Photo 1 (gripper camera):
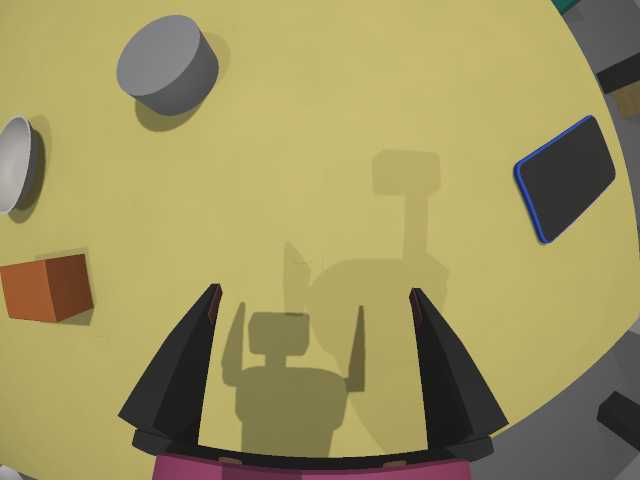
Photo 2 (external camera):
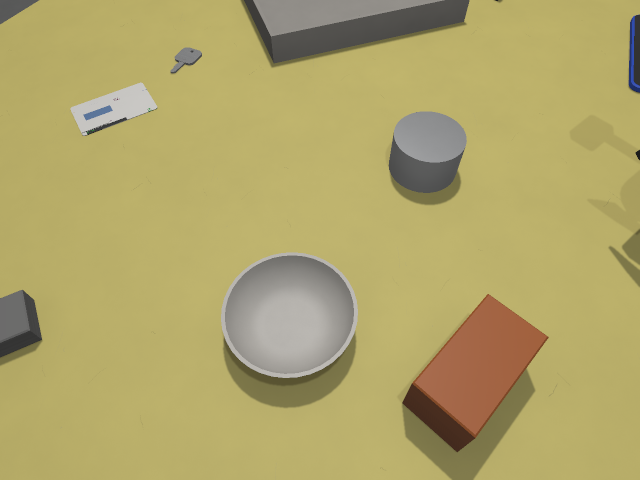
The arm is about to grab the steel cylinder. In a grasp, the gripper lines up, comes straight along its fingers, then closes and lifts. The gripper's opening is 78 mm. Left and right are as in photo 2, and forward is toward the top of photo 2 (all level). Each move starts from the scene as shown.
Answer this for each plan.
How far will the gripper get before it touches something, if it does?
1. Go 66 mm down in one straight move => All the way
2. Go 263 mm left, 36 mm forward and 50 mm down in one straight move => About 216 mm
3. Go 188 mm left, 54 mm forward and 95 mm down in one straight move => About 149 mm
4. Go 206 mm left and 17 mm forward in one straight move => All the way
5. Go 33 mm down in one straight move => All the way
